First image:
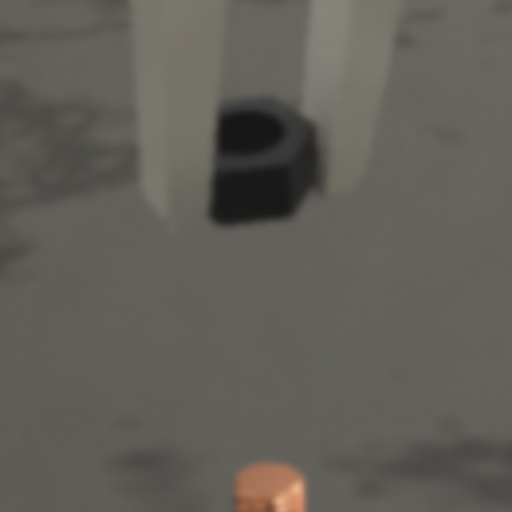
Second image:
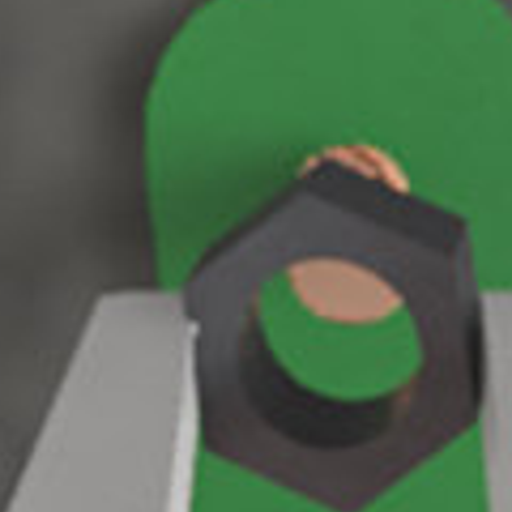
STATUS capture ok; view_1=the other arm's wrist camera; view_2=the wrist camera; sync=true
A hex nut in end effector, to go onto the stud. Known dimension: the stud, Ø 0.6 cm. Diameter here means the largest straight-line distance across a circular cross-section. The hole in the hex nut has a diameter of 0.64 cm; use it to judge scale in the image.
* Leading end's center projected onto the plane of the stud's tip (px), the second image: (346, 227)
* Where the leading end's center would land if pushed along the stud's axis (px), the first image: (259, 474)
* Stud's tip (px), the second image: (351, 255)
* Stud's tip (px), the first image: (267, 479)
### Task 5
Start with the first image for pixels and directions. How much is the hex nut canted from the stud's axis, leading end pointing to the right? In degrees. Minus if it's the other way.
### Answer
3
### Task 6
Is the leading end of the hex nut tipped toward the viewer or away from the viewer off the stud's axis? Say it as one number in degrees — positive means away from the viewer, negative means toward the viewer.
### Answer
13
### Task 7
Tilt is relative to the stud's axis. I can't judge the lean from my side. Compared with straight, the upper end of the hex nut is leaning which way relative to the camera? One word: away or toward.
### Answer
toward
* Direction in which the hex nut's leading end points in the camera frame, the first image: [0.04, 0.72, 0.69]
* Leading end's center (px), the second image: (348, 308)
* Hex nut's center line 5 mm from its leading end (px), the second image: (327, 354)
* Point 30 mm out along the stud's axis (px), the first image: (256, 140)
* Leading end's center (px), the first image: (249, 189)
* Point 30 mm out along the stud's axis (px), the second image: (354, 360)
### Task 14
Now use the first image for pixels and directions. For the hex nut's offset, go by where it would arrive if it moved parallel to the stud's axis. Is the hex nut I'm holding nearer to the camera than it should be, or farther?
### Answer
It's farther than it should be.
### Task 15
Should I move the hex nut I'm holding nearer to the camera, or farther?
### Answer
I should move it nearer.
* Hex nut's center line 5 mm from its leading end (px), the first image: (244, 134)
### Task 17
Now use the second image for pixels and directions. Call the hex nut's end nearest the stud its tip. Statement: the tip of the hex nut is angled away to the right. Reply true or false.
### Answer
true
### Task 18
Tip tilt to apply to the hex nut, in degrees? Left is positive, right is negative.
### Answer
+8°
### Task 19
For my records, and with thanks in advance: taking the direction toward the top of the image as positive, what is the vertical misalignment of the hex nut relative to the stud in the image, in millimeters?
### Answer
+1.2 mm
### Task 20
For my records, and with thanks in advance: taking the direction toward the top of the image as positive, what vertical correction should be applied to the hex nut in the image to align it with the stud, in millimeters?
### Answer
-1.2 mm
